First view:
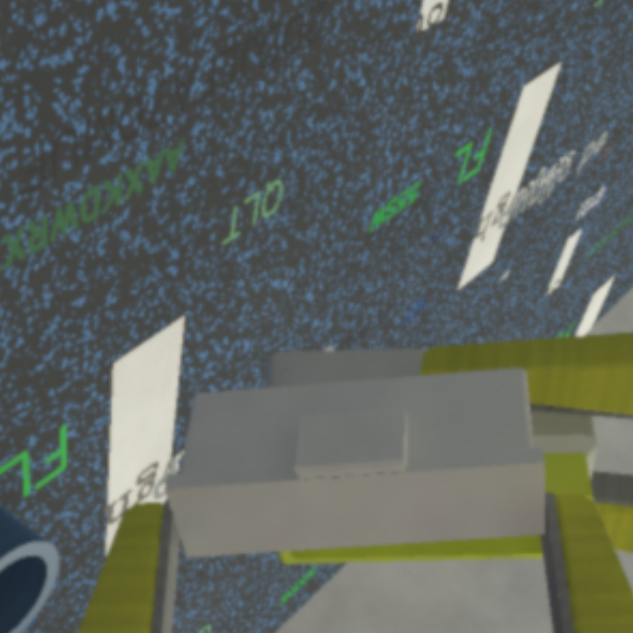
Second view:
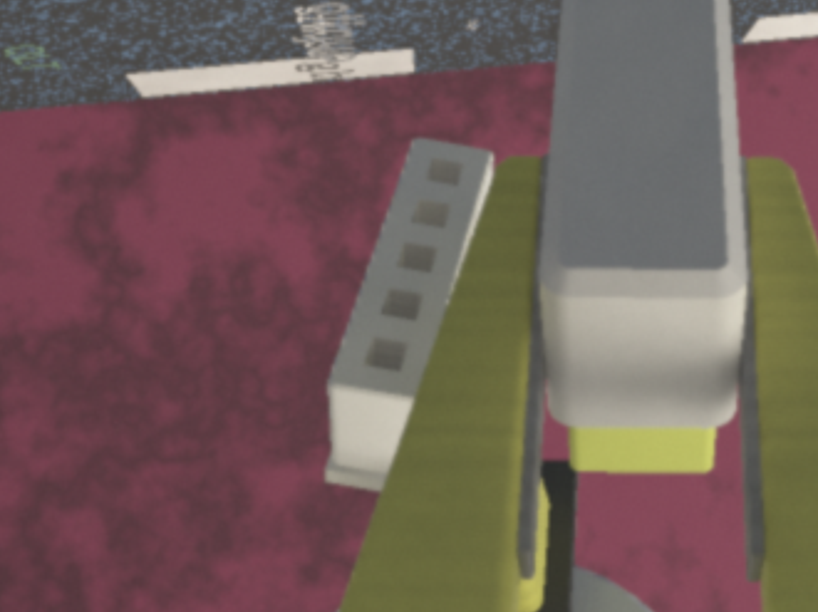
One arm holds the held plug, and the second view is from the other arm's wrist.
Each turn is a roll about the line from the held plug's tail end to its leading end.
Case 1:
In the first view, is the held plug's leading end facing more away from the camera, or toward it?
Away

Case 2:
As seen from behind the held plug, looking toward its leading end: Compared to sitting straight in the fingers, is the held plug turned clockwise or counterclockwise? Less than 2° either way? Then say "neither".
Counterclockwise
